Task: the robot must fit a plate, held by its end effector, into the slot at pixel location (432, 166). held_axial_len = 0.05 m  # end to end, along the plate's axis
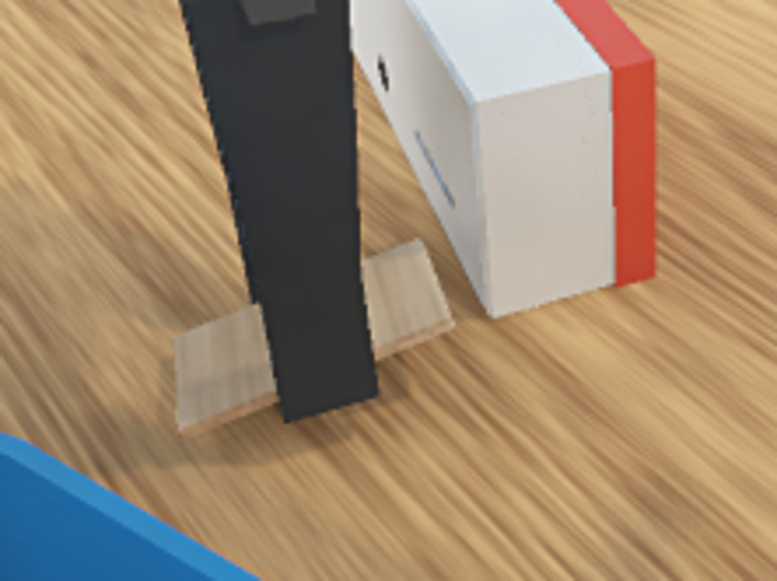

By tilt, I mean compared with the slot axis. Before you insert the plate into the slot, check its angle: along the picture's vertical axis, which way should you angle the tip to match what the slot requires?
Down
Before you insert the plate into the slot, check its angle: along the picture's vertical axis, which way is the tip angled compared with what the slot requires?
Up
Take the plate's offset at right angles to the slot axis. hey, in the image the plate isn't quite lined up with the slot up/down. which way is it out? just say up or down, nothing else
down
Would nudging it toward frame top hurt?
No
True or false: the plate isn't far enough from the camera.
True
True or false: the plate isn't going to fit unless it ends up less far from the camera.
False
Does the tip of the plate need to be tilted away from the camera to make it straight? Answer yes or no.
yes
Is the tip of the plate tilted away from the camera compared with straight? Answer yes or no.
no
